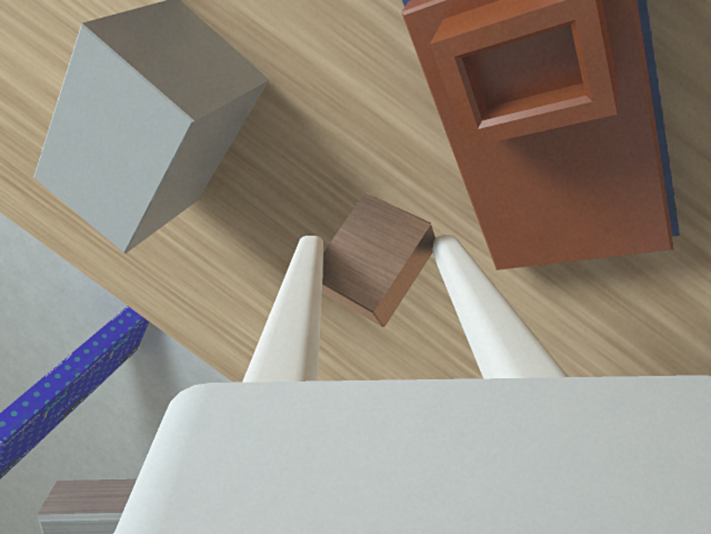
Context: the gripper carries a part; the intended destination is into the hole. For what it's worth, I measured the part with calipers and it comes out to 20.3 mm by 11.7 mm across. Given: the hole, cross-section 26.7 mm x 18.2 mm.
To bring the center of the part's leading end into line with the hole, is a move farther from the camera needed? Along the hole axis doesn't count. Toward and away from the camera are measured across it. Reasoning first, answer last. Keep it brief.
Leading end at (402, 217), hole at (522, 78)
Gap along the axis ≈ 27.2 mm
Pushed straight in, it lands at (425, 162)
Its miss has a component of 108.8 px farther from the camera
Scale that way ≈ 3.34 px/mm
Offset = 108.8 / 3.34 = 32.6 mm
So: no
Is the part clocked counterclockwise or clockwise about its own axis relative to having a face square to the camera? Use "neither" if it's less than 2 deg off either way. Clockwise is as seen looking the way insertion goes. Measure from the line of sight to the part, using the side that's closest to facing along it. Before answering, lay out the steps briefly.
Across its leading end, its midline runs from (372, 203) to (434, 232)
Square to the camera, that would run from (371, 197) to (433, 238)
So it's rolled about 25° counterclockwise
So: counterclockwise
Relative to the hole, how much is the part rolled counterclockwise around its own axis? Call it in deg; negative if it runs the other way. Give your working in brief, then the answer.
Across its leading end, its midline runs from (372, 203) to (434, 232)
Matched to the hole, that would run from (377, 210) to (429, 225)
So it's rolled about 21° clockwise
So: -21
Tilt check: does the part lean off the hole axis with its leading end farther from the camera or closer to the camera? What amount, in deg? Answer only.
31 deg closer
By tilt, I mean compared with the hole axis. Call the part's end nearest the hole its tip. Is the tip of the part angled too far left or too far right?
Too far right
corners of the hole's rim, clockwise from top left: (460, 60), (570, 27), (585, 98), (481, 123)
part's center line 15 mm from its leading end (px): (371, 264)
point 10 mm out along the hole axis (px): (517, 97)
